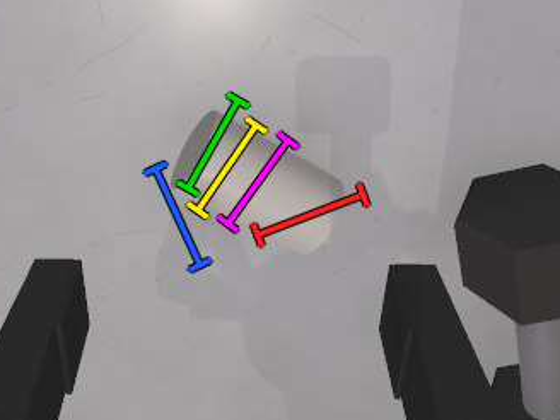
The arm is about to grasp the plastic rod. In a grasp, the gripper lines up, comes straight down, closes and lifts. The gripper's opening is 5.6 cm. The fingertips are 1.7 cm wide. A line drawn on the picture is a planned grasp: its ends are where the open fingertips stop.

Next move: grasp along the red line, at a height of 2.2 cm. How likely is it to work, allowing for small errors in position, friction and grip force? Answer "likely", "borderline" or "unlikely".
unlikely
